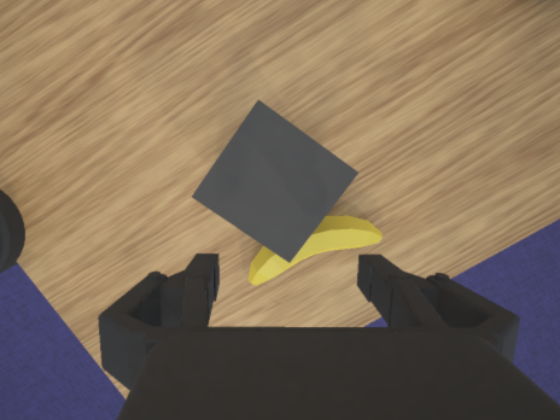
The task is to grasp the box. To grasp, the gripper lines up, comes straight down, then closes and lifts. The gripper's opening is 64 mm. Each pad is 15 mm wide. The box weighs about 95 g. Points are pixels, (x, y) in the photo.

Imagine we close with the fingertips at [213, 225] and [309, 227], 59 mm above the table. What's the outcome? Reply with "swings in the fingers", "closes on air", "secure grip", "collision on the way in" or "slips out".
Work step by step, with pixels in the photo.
Way in: clear.
The fingers overlap it by 37 mm from their tips.
They meet a corner or a slope.
That's too steep for friction to hold.
Answer: slips out
